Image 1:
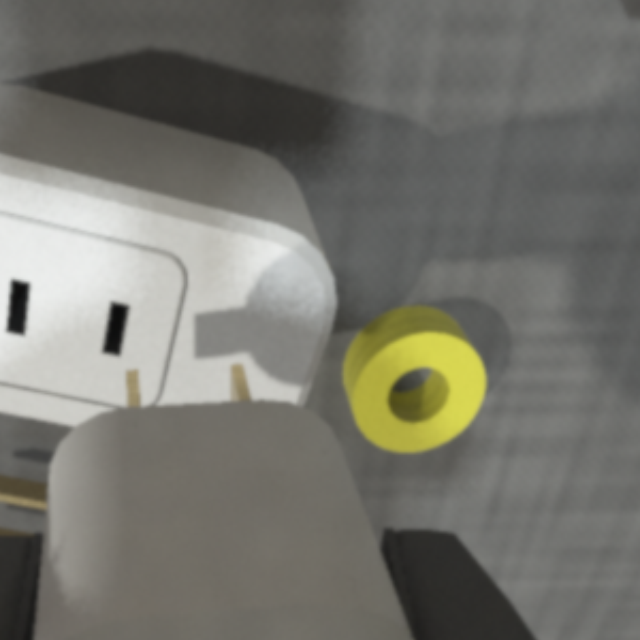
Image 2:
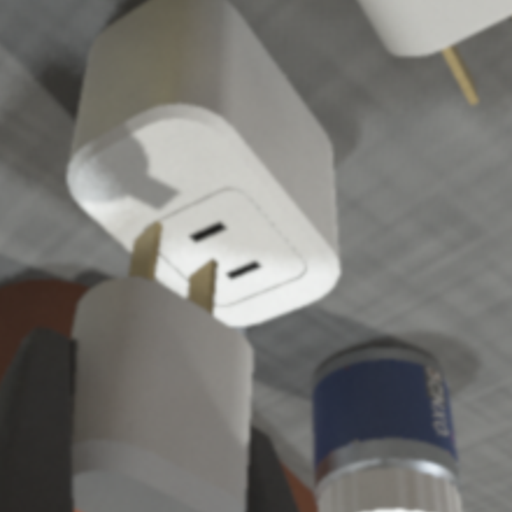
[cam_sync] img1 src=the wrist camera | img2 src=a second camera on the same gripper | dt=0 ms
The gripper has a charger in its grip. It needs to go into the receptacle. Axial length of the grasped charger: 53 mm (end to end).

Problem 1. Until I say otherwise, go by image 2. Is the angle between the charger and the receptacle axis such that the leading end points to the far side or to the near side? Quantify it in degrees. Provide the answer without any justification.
far side, 2.4°
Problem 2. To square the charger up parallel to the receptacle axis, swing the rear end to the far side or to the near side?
far side
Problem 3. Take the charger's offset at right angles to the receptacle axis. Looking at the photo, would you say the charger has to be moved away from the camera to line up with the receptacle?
Yes
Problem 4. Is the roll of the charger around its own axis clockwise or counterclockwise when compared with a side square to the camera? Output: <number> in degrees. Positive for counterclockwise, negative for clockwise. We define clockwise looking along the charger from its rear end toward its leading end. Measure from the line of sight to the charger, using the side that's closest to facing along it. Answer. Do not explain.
-34.6
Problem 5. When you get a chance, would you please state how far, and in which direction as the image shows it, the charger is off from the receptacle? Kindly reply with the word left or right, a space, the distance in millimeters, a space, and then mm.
left 9.1 mm
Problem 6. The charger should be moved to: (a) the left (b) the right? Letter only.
b
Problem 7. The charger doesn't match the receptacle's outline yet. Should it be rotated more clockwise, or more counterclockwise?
It should be rotated more clockwise.
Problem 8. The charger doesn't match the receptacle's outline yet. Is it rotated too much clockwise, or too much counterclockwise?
It's rotated too much counterclockwise.
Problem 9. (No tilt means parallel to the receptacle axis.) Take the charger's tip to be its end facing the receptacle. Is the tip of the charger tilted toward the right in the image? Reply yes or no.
yes
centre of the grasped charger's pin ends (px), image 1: (185, 388)
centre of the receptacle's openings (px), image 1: (67, 318)
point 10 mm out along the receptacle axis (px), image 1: (59, 353)
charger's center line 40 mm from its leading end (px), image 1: (215, 610)
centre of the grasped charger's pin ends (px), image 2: (176, 249)
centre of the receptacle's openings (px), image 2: (225, 251)
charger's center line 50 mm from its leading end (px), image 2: (145, 495)
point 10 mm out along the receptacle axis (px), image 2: (224, 291)
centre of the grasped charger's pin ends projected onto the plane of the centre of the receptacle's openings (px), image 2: (180, 201)
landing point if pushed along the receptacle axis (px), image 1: (184, 346)
